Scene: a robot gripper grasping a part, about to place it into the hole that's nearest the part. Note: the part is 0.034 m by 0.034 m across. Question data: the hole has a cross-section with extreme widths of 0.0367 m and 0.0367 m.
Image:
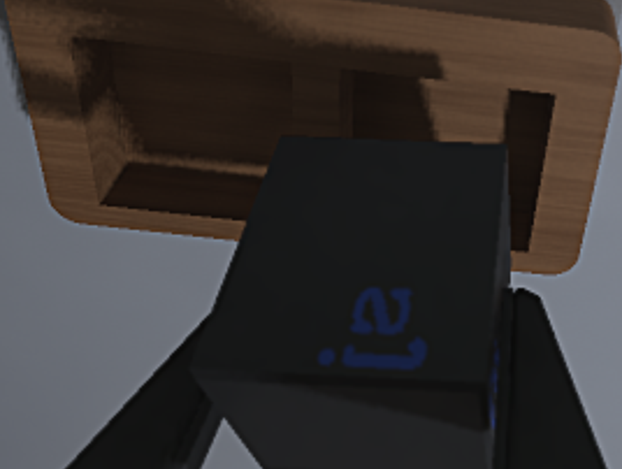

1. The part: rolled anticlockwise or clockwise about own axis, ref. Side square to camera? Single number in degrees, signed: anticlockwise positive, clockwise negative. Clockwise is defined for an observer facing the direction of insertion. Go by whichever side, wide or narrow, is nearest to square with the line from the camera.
+13
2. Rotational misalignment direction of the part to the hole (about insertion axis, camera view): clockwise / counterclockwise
counterclockwise
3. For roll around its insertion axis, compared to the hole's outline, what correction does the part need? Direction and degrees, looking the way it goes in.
Clockwise 7°
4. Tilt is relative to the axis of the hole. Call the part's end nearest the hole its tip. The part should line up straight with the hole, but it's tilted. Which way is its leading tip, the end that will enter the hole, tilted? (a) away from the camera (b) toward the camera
b
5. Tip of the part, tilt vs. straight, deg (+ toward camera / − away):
14°
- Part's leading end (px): [407, 201]
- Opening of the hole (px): [440, 166]
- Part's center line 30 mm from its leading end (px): [367, 395]
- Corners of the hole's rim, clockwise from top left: [339, 68], [556, 94], [528, 252], [337, 231]
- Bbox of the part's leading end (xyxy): [289, 135, 506, 257]
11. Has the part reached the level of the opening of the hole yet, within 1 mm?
No
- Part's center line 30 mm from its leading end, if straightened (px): [366, 364]
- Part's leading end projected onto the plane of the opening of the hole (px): [417, 158]
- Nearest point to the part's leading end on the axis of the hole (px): [431, 209]
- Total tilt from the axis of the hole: 14°
